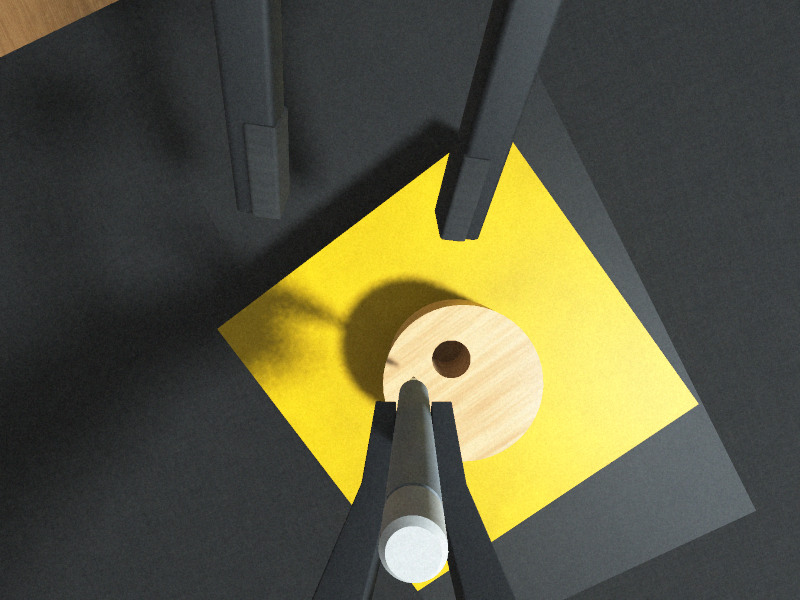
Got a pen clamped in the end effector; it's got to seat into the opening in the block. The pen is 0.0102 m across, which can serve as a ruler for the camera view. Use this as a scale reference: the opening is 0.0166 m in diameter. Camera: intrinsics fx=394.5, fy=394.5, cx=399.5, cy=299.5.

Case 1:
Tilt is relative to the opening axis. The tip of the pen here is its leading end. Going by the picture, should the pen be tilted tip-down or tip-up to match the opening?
tip-up
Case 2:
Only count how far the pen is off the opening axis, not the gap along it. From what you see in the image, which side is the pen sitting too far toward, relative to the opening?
The left
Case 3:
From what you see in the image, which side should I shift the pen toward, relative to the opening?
The right
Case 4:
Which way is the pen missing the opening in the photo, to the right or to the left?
It's missing it to the left.
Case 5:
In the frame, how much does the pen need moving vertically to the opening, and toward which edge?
6 mm, toward the top edge
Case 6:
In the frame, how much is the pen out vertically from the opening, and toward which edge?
6 mm, toward the bottom edge
